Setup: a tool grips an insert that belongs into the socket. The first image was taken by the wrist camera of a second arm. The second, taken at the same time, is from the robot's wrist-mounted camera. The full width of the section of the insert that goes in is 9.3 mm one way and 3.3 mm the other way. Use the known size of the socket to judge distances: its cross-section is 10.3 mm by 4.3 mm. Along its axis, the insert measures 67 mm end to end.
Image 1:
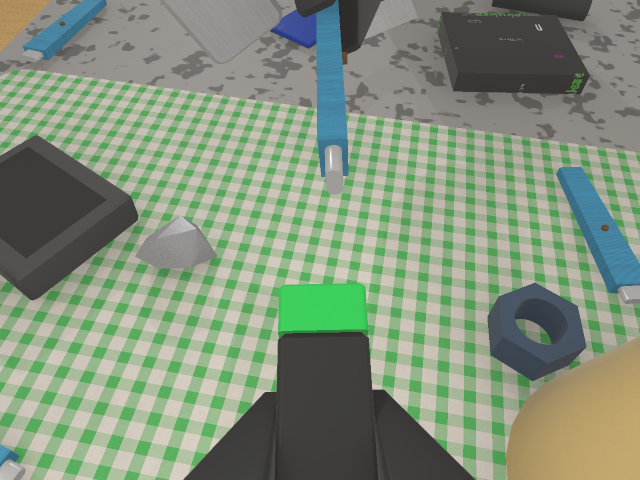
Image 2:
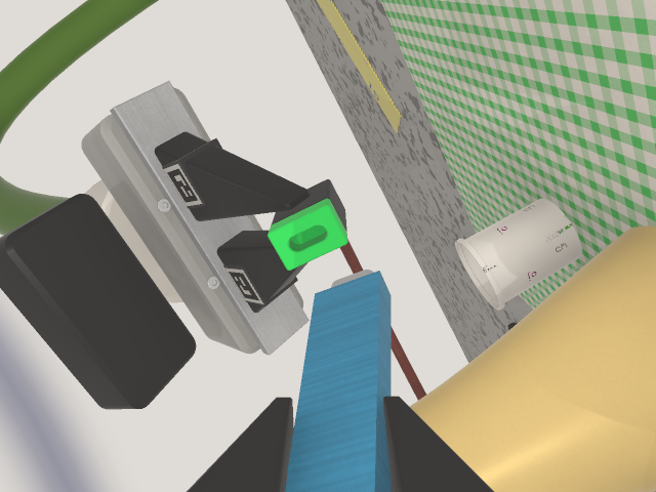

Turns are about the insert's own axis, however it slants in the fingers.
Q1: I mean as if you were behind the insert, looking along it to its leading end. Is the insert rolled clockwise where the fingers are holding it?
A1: No
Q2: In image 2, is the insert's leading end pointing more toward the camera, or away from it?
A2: Away
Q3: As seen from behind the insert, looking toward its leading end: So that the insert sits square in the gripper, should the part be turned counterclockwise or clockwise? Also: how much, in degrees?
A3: Clockwise, 23°
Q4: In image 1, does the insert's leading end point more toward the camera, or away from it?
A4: Toward
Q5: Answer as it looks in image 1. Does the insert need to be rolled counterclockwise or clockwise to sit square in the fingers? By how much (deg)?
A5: Counterclockwise, 23°
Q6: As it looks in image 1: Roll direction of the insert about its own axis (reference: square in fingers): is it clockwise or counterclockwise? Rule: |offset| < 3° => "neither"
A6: Clockwise
